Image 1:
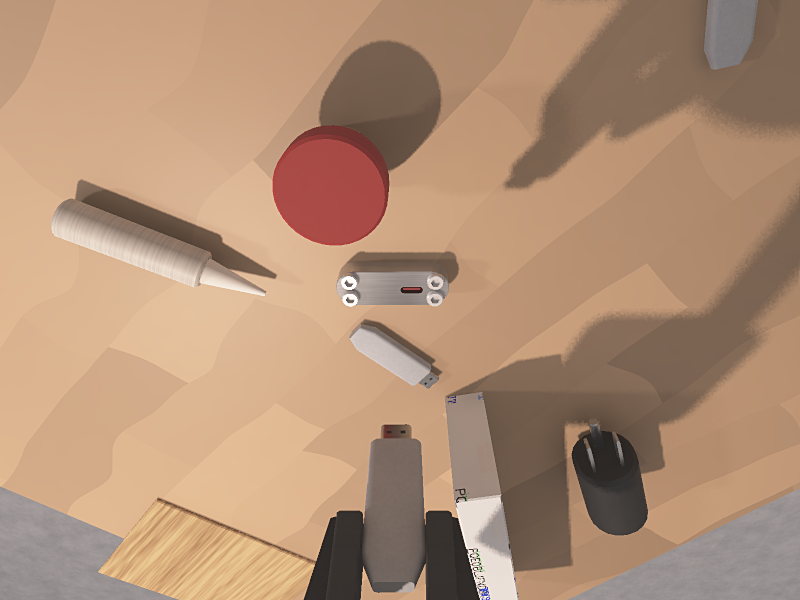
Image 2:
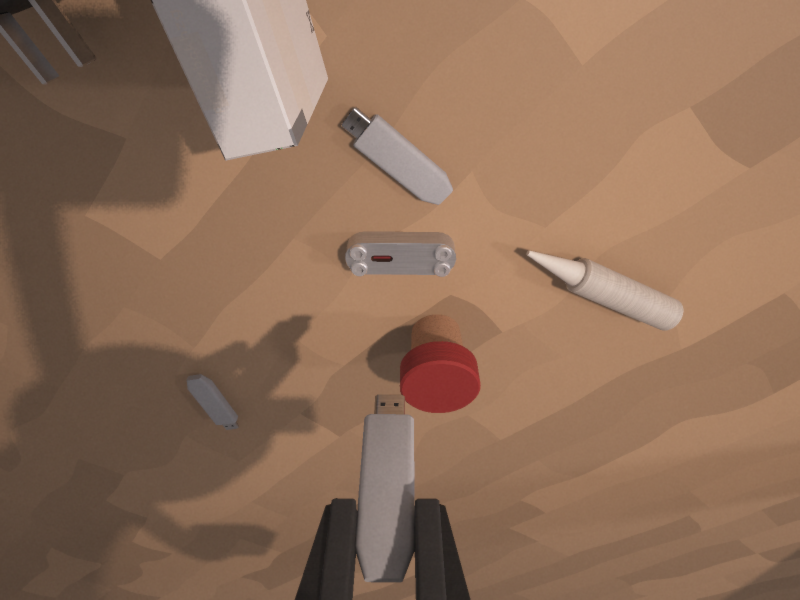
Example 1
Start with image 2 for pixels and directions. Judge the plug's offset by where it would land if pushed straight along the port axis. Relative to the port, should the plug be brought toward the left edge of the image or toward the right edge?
It should be brought toward the left edge.

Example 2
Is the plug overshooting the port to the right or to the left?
right

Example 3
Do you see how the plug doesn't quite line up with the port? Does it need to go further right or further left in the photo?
It needs to go further left.

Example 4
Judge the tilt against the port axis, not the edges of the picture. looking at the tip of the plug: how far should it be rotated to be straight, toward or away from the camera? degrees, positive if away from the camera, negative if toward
+6°

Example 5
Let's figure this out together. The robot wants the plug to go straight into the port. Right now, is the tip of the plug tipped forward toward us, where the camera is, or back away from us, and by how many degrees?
Forward toward us, 6 degrees.

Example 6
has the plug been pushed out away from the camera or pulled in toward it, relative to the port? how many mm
pulled in toward the camera, 2.0 mm

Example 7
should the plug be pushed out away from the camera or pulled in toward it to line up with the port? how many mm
pushed out away from the camera, 2.0 mm
